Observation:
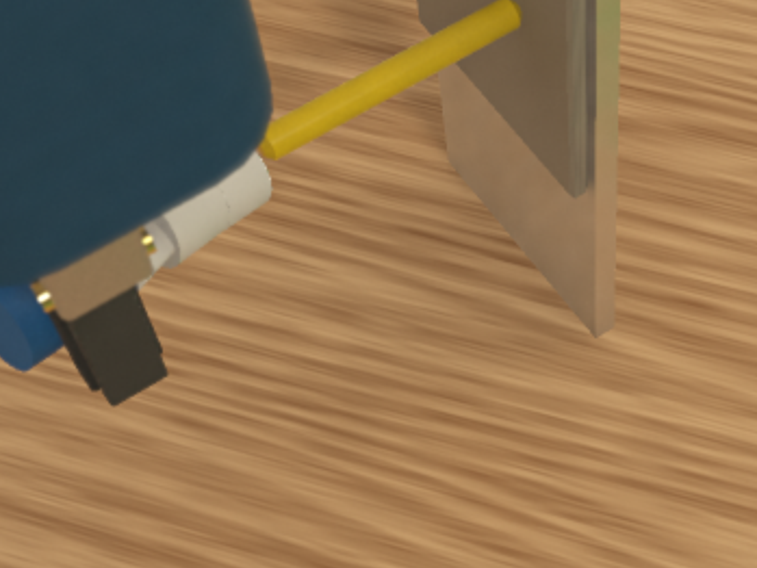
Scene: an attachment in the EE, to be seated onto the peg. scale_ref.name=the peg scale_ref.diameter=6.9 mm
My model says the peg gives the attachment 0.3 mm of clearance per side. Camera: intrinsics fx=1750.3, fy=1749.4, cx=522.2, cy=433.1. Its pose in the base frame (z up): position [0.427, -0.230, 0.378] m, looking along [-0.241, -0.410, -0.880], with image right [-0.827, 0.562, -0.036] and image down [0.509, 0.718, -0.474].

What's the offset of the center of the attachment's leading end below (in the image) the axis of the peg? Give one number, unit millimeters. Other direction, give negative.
2.0

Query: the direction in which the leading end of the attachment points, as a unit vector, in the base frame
[-0.94, -0.26, -0.23]

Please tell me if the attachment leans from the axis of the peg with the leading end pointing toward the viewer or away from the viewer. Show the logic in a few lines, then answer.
If it were straight, the attachment would be seen about 80° from end-on
It's seen about 59° from end-on
Its back end leans 80 - 59 = 21° toward the viewer, so its leading end points away from the viewer
Final answer: away

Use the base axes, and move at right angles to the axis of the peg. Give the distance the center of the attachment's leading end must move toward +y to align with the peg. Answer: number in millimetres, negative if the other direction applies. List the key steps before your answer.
Move toward the bottom of the picture ≈ -2.0 mm, along [0.00, 0.80, -0.61]
Move away from the viewer ≈ 8.7 mm, along [0.00, -0.61, -0.80]
y: -2.0 × 0.8 + 8.7 × -0.61 = -6.9 mm
Final answer: -6.9

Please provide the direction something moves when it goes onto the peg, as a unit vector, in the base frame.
[-1.00, 0.00, 0.00]

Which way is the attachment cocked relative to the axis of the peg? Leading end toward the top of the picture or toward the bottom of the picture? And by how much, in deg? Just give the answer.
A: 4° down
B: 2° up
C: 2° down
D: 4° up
D

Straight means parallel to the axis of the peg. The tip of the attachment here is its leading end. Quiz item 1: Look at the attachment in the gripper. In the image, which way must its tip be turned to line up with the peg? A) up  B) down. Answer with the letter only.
B

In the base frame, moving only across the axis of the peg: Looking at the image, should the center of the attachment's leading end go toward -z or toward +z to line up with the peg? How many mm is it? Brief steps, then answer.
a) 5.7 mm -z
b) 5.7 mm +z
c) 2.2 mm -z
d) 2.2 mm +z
Move toward the bottom of the picture ≈ -2.0 mm, along [0.00, 0.80, -0.61]
Move away from the viewer ≈ 8.7 mm, along [0.00, -0.61, -0.80]
z: -2.0 × -0.61 + 8.7 × -0.8 = -5.7 mm
Final answer: a

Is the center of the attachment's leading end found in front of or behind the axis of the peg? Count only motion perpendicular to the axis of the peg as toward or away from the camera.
in front

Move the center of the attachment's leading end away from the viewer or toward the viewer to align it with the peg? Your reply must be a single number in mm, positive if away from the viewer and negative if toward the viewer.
8.7

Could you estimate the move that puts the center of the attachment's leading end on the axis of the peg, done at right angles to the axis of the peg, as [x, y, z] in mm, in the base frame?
[0.0, -6.8, -5.7]

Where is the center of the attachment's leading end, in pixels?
[244, 168]

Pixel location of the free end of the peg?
[260, 148]

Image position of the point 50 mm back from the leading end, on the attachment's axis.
[39, 304]

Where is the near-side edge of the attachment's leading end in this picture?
[262, 158]

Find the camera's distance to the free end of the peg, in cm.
35.0 cm

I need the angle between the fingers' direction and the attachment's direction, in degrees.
77°

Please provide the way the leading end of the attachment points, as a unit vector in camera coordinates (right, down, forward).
[0.63, -0.56, 0.54]

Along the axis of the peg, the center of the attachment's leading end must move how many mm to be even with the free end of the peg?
6.2 mm

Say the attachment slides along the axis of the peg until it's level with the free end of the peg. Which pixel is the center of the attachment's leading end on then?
[273, 153]

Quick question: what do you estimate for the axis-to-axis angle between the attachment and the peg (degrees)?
21°

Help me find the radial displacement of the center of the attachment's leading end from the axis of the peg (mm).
8.9 mm
